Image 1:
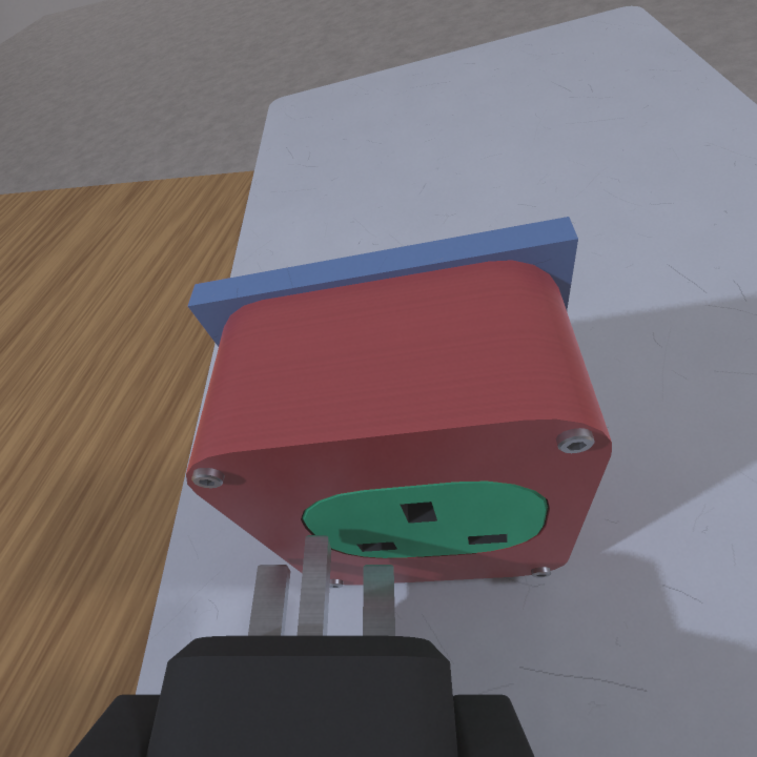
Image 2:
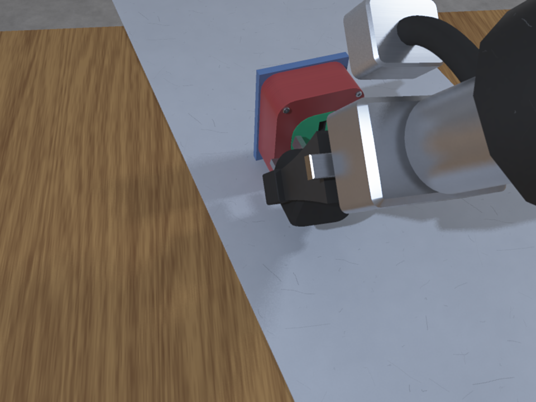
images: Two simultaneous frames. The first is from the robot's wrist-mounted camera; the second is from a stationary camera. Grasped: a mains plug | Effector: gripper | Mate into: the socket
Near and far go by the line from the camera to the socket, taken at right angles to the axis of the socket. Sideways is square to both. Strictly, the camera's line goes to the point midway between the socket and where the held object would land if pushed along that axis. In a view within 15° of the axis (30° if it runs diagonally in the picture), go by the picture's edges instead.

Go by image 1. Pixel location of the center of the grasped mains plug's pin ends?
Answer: [322, 553]
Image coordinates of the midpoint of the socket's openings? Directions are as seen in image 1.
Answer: [425, 527]
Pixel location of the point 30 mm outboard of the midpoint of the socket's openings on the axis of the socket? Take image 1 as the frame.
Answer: [438, 733]
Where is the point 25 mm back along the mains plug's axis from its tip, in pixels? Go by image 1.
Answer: [312, 710]
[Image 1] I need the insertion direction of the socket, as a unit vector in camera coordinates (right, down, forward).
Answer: [0.00, -0.80, 0.59]
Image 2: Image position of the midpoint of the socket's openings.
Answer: [320, 134]
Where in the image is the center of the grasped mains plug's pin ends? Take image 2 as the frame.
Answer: [292, 148]
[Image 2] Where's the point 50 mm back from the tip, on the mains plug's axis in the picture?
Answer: [324, 203]
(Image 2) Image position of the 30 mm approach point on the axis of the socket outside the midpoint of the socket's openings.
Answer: [340, 165]
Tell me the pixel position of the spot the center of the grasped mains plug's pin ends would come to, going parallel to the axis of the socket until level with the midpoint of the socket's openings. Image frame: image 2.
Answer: [291, 146]
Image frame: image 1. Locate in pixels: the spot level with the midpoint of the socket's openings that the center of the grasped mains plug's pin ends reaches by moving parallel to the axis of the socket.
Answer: [323, 542]
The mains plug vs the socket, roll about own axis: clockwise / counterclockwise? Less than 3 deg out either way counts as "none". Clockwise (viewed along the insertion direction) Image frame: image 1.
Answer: clockwise
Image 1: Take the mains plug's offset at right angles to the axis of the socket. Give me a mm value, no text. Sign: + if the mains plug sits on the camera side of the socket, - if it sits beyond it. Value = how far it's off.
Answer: -8.7
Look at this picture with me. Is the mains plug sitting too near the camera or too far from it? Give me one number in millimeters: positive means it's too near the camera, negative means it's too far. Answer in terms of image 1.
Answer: -8.7 mm
